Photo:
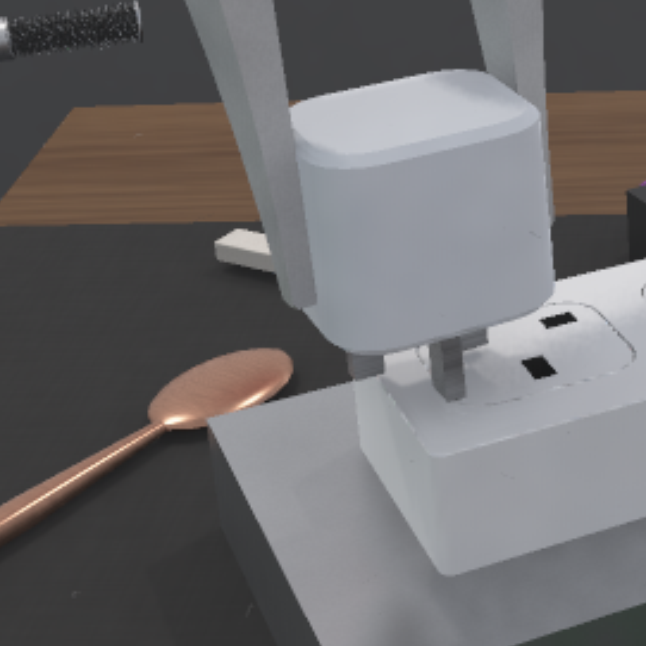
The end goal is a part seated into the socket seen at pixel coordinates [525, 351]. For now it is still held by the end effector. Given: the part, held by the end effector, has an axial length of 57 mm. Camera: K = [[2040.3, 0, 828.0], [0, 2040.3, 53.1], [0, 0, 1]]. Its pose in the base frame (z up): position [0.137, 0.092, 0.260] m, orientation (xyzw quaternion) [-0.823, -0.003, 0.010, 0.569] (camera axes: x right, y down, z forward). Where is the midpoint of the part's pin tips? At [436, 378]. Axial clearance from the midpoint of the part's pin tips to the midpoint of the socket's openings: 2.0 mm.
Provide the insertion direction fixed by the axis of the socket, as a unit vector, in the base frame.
[0.00, 0.00, -1.00]
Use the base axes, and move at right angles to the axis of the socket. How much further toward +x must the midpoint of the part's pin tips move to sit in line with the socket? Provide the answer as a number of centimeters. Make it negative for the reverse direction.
1.55
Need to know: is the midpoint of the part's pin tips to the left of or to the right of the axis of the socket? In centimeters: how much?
left, 1.82 cm
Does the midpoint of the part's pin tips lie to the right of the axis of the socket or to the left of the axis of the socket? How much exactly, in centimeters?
left, 1.82 cm
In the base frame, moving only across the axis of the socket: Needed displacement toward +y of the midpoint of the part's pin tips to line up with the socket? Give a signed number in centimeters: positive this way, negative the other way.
1.44
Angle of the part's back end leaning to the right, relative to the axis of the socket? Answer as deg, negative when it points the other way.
-1
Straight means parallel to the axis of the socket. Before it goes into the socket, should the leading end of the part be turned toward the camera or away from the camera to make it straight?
away
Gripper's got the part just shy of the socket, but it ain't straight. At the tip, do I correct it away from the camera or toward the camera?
Away
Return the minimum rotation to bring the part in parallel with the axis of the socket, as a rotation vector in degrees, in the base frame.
[2, 1, 0]
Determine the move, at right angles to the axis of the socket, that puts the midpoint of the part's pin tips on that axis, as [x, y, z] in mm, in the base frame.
[15.5, 14.4, 0.0]
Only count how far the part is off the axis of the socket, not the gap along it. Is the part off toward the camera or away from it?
toward
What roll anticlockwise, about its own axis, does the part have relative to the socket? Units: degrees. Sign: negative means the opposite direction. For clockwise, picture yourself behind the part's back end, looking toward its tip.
2
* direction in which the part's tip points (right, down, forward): [0.04, 0.94, 0.33]
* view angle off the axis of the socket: 61 deg
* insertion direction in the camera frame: [0.01, 0.94, 0.35]
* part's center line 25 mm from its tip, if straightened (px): [426, 265]
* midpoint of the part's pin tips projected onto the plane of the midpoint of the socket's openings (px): [437, 387]
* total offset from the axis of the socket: 2.12 cm
